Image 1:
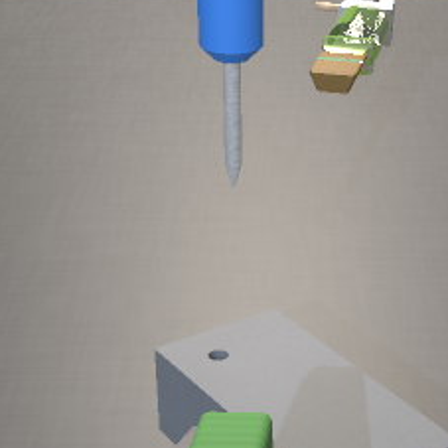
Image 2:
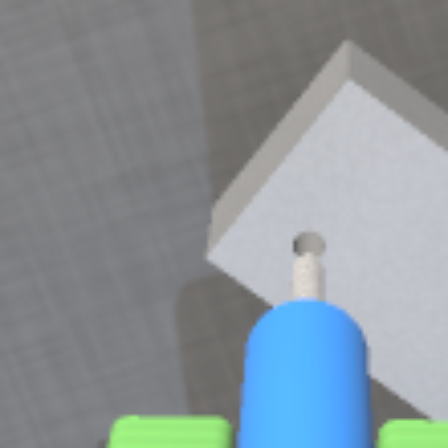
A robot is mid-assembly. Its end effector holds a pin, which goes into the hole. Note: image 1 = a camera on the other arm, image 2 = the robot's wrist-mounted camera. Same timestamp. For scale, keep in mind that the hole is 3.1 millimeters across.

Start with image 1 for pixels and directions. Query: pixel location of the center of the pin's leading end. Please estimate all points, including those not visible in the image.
[233, 186]
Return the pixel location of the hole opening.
[218, 355]
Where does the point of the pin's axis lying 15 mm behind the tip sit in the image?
[232, 90]
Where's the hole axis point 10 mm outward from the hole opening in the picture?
[216, 298]
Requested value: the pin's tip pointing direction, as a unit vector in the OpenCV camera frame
[-0.03, 0.86, 0.51]
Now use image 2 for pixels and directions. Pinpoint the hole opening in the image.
[309, 246]
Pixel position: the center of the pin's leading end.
[308, 254]
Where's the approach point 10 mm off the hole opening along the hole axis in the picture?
[308, 283]
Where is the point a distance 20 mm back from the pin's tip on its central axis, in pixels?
[307, 346]
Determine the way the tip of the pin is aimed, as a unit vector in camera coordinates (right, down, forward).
[0.03, -0.36, 0.93]
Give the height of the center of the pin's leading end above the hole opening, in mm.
25
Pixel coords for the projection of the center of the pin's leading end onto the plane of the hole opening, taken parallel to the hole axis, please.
[309, 163]
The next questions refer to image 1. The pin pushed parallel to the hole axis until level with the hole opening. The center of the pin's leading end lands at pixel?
[236, 329]
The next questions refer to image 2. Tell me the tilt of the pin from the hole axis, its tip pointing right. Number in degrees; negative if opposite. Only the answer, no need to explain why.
0
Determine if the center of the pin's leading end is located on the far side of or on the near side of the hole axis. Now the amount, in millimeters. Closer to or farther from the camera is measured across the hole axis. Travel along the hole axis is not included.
8 mm to the near side
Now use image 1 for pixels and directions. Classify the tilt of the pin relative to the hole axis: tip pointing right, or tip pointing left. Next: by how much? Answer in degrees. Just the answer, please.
0°
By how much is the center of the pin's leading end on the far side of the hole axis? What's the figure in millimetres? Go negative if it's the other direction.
8
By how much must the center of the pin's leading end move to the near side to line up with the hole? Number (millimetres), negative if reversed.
8
